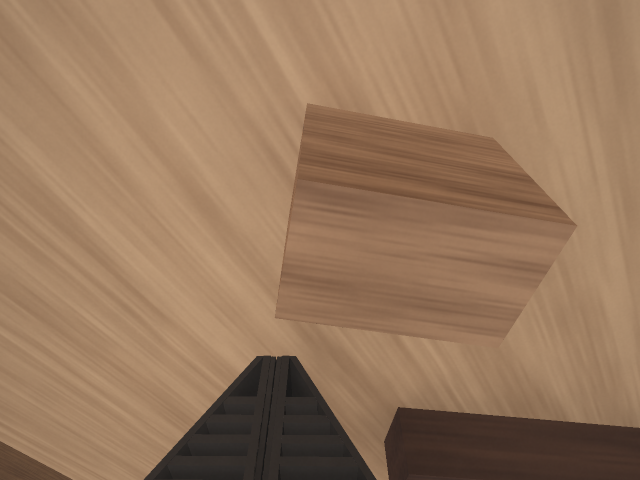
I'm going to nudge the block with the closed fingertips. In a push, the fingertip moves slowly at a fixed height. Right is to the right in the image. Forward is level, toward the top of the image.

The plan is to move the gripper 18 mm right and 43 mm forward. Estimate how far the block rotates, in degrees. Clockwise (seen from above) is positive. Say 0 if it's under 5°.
28

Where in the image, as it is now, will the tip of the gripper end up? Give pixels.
(374, 213)

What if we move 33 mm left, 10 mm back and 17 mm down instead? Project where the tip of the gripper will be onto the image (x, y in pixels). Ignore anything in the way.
(164, 348)
